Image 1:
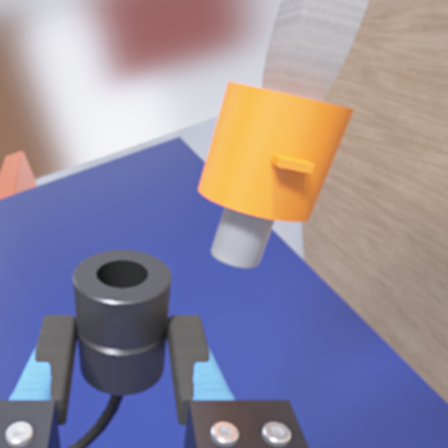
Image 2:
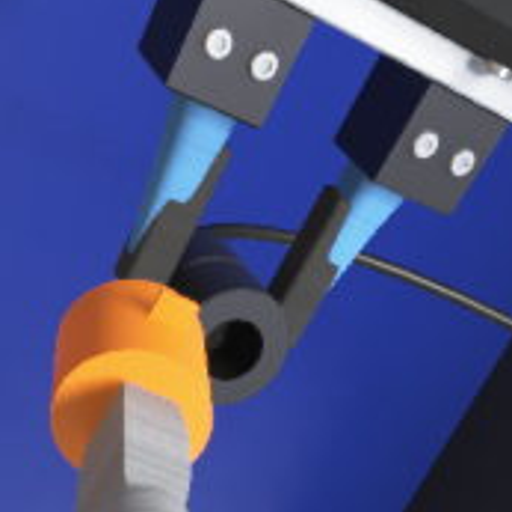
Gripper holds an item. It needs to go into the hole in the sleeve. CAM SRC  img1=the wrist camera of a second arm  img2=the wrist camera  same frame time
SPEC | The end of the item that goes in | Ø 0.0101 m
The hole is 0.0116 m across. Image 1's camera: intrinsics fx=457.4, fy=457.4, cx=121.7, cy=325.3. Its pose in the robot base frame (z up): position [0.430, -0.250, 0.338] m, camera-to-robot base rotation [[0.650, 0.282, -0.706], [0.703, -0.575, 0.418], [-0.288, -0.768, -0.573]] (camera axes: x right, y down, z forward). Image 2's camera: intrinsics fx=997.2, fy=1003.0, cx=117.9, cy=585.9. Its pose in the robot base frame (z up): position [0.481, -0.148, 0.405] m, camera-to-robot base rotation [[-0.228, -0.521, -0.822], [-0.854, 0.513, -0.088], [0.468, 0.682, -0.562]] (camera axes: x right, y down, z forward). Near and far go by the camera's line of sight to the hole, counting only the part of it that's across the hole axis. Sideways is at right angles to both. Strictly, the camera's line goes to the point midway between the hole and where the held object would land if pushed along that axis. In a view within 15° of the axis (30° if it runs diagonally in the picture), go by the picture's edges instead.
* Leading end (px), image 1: (234, 258)
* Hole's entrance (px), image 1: (122, 273)
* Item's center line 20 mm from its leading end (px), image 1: (267, 159)
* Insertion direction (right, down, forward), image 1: [0.00, 0.78, 0.63]
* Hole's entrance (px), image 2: (231, 350)
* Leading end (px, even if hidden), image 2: (129, 308)
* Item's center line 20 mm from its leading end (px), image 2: (130, 377)
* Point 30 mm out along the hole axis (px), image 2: (295, 441)
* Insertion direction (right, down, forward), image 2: [-0.24, -0.63, 0.74]
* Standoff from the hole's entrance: 6 mm
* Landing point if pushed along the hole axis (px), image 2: (120, 293)
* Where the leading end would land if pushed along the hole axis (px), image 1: (230, 281)
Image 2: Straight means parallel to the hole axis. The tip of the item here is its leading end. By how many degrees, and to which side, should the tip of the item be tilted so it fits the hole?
14° to the left
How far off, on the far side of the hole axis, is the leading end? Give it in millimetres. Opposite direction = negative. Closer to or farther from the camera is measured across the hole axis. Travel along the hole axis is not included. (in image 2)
-21
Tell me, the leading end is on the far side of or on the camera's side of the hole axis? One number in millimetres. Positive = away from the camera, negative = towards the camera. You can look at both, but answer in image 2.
-21
